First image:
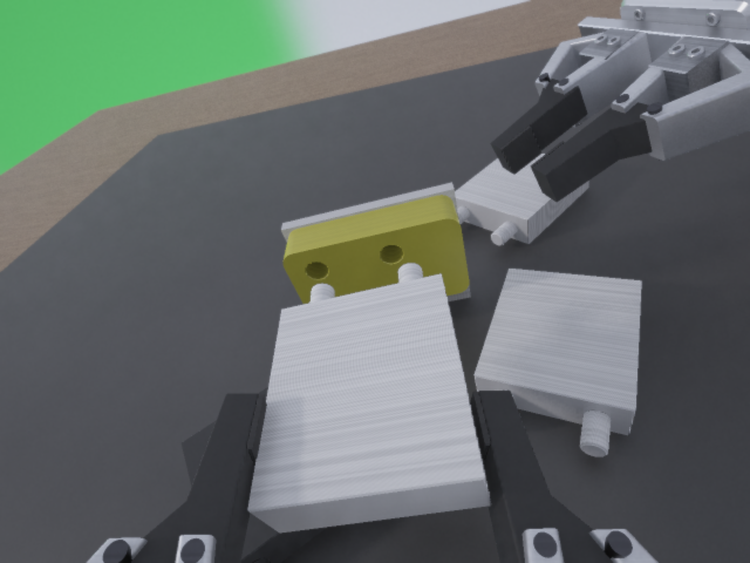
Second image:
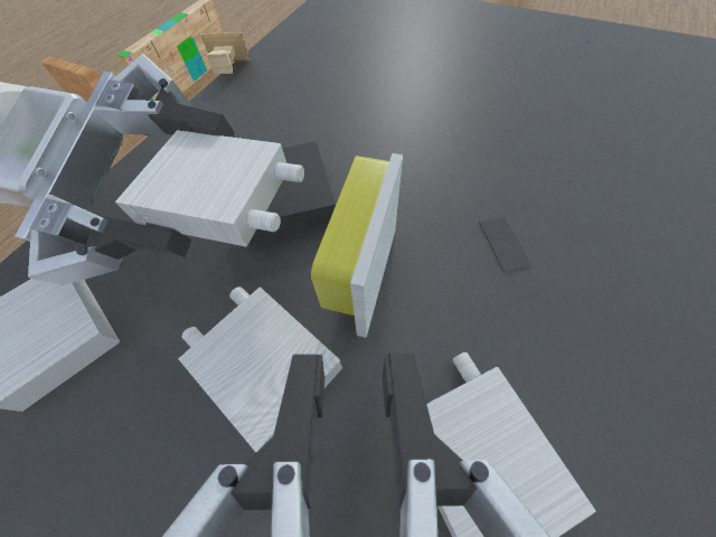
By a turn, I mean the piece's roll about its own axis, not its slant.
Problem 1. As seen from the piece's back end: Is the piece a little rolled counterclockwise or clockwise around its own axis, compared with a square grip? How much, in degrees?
counterclockwise, 16 degrees

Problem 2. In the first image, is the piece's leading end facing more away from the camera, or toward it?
away

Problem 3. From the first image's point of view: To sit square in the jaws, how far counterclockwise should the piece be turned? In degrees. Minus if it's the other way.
-16

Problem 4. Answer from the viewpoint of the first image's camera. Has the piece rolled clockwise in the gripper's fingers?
no

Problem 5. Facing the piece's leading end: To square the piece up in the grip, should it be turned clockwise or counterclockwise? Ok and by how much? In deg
counterclockwise, 16 degrees

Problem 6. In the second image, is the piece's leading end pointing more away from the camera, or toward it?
toward
